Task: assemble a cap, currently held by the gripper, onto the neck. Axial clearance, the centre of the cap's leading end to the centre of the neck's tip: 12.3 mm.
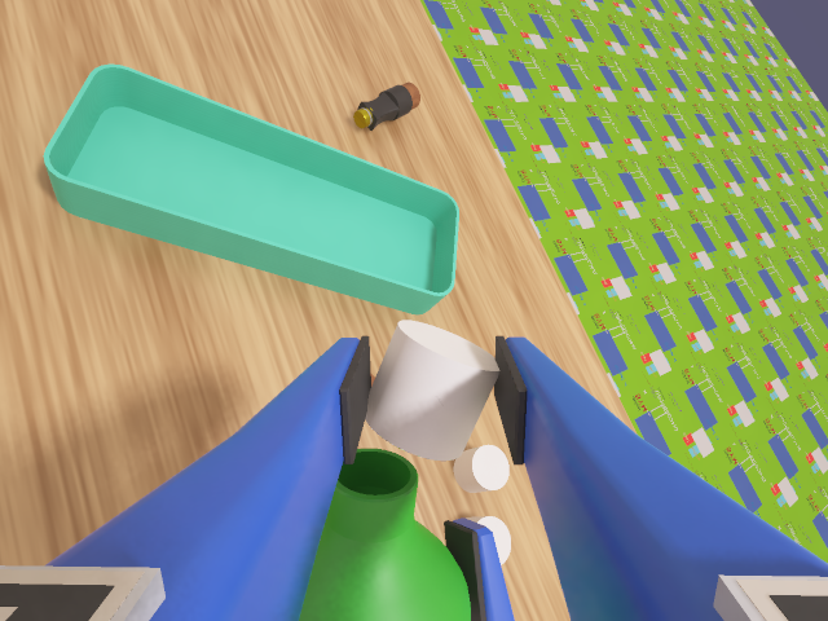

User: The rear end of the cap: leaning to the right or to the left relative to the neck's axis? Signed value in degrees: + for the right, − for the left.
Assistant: 16

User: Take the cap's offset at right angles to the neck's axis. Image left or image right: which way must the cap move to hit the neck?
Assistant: Image left

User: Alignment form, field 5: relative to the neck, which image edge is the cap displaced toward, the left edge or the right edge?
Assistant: Right edge

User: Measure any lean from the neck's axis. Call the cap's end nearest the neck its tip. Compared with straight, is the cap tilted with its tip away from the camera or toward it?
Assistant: It's tilted with its tip toward the camera.

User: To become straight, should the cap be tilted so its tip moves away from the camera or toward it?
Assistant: It should be tilted so its tip moves away from the camera.

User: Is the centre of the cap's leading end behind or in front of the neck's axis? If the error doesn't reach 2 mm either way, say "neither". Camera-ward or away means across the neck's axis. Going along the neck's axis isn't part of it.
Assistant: behind

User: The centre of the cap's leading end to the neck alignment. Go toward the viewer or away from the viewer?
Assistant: toward
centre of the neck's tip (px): (372, 471)
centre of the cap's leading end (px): (412, 428)
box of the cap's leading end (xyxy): [362, 400, 462, 461]
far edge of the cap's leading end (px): (412, 407)
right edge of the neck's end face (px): (416, 476)
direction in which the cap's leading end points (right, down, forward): [-0.38, 0.91, 0.18]
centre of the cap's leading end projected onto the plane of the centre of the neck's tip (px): (407, 469)
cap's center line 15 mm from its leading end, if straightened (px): (419, 376)
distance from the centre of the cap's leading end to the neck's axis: 9.6 mm
